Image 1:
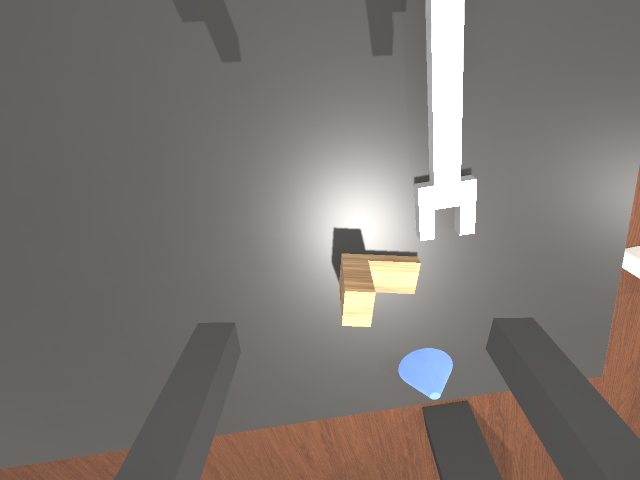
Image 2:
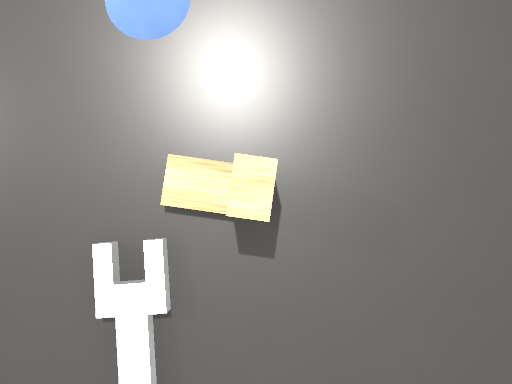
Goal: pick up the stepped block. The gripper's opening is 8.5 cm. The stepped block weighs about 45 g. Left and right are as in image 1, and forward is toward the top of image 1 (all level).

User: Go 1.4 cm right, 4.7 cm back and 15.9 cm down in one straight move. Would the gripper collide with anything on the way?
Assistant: No
